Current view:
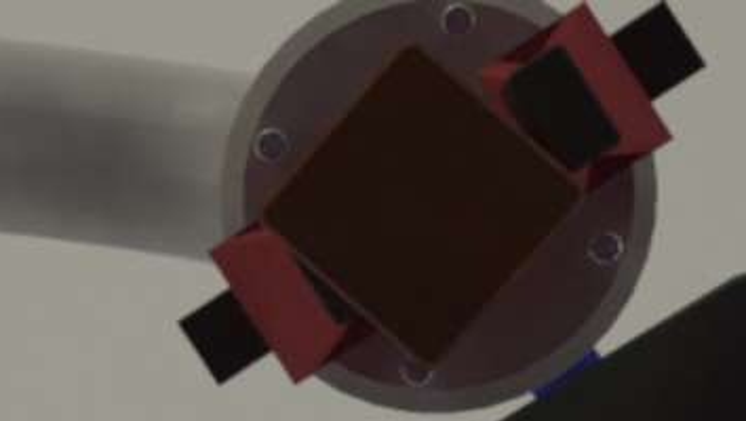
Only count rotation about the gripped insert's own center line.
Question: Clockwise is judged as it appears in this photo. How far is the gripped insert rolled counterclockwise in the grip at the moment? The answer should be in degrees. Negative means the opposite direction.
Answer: +15.4

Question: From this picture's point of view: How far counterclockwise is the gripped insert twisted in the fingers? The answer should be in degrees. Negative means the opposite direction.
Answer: +15.4
